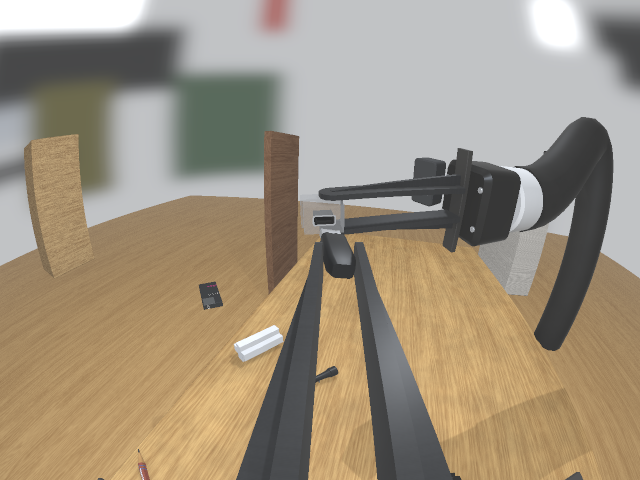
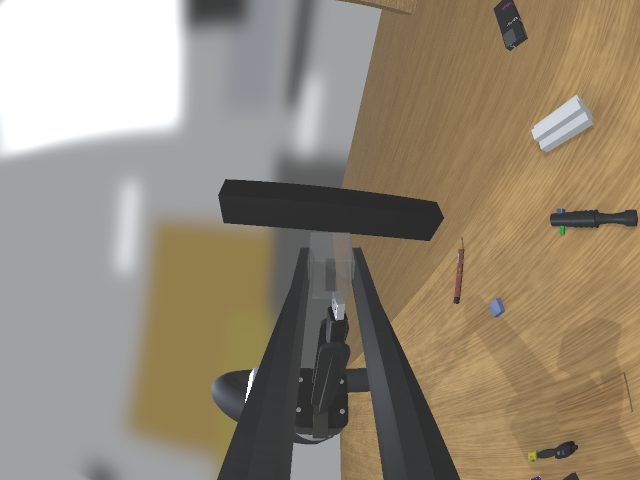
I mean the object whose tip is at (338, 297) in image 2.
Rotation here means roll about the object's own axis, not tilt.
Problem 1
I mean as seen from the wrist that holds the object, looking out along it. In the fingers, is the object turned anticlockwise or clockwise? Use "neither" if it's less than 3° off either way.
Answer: clockwise

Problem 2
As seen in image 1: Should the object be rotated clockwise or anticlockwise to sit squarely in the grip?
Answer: anticlockwise

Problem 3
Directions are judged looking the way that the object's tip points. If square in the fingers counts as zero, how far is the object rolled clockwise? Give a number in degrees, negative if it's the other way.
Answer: 11

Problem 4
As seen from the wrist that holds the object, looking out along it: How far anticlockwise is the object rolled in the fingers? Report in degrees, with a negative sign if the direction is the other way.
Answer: -11
